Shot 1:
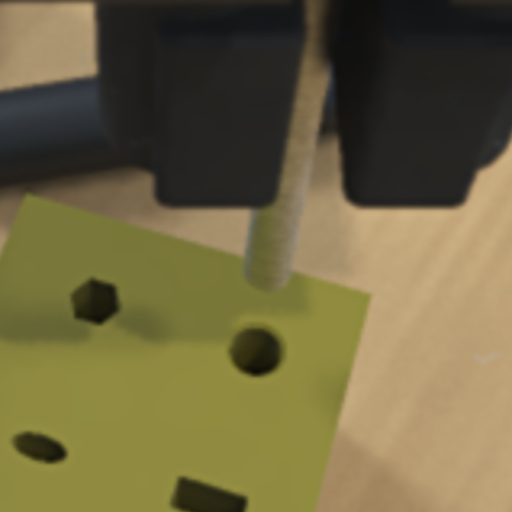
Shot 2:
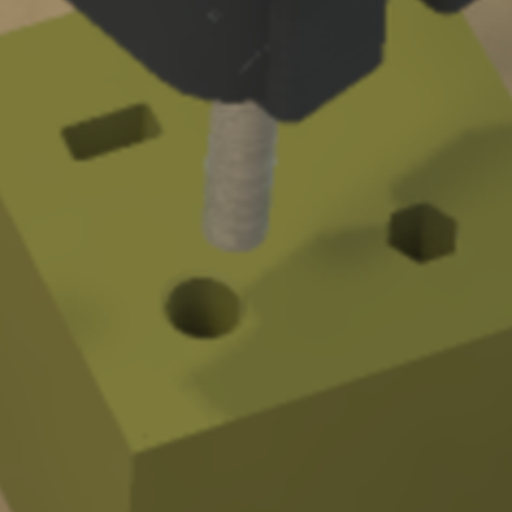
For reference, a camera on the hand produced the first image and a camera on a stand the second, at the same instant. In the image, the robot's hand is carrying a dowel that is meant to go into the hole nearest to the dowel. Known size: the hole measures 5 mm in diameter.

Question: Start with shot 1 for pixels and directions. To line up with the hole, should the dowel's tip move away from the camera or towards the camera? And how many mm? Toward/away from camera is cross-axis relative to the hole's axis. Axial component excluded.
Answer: towards, 2.4 mm
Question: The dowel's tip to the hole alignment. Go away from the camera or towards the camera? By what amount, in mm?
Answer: towards, 2.4 mm
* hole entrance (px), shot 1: (256, 349)
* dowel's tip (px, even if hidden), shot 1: (266, 272)
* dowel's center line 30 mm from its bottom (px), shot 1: (298, 73)
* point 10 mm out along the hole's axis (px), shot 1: (264, 300)
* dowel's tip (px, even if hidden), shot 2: (234, 230)
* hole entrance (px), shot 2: (203, 304)
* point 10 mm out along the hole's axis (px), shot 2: (212, 212)
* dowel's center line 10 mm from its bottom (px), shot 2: (243, 134)
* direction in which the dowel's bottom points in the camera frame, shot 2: [-0.03, 0.65, 0.76]
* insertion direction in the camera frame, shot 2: [-0.03, 0.65, 0.76]
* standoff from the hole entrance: 10.8 mm
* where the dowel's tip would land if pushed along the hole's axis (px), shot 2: (225, 329)
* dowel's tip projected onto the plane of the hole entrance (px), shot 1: (258, 326)
